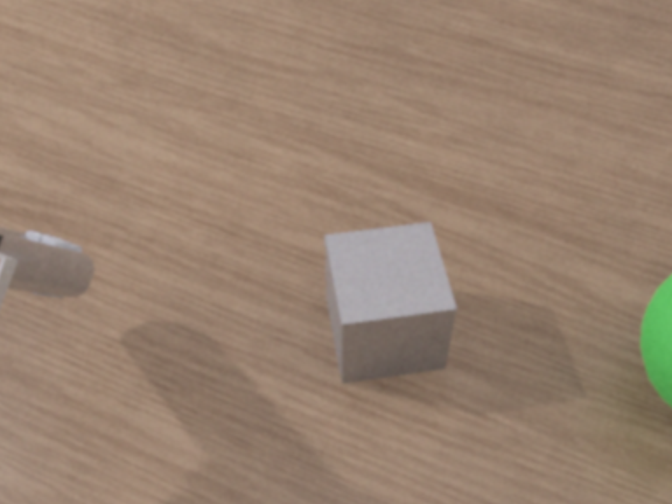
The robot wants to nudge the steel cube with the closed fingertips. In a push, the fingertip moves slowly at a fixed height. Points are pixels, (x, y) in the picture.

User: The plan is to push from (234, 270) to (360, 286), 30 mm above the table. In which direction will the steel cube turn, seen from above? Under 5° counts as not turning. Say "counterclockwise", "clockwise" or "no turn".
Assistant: no turn

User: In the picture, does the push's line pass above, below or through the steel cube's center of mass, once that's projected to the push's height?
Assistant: Through it

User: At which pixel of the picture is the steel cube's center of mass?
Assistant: (386, 303)

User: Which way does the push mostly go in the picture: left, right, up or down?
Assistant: right
